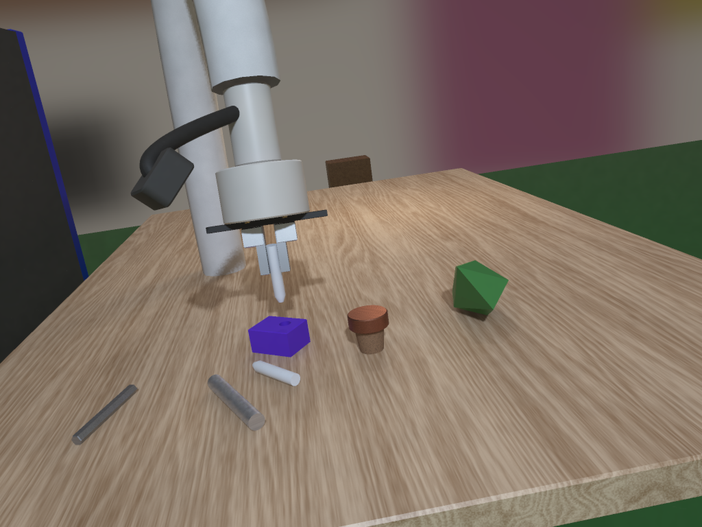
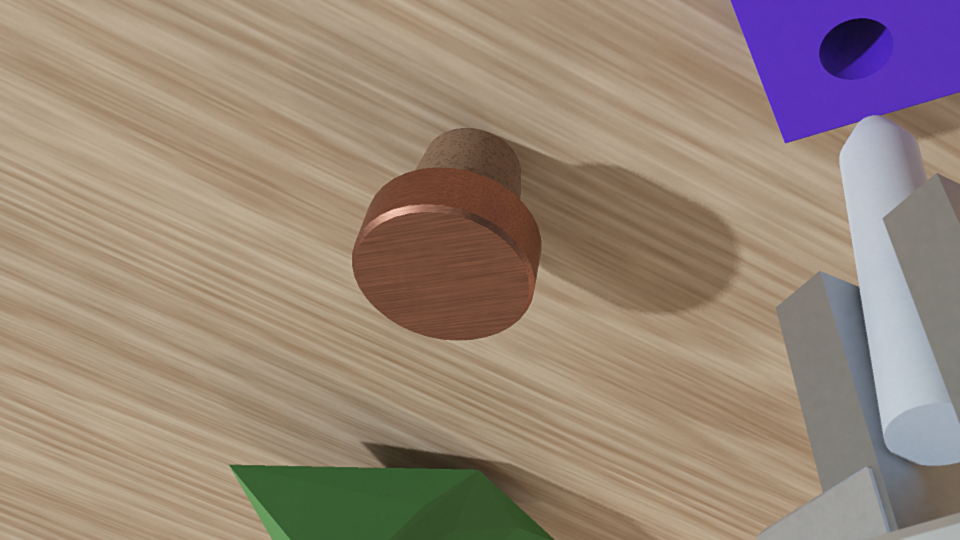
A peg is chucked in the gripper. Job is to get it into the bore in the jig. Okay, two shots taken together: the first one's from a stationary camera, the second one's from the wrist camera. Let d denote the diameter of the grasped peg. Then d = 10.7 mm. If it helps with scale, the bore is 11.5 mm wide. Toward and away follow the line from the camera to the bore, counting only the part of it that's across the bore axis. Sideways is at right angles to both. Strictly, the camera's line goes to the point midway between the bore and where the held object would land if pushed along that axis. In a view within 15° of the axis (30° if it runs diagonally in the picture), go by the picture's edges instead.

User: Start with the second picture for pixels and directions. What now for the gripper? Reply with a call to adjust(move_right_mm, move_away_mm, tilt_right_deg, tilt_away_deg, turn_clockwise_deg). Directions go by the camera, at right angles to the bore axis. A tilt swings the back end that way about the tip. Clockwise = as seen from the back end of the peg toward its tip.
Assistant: adjust(-0.1, -0.1, 0, 0, 0)
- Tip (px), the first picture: (281, 301)
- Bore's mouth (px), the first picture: (285, 323)
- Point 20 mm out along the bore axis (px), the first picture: (281, 304)
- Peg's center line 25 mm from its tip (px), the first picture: (276, 276)
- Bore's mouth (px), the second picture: (855, 49)
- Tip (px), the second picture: (873, 130)
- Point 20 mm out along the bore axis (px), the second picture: (870, 119)
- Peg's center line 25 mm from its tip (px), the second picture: (897, 242)
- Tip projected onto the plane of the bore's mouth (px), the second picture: (856, 50)
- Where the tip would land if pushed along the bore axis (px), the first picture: (285, 323)
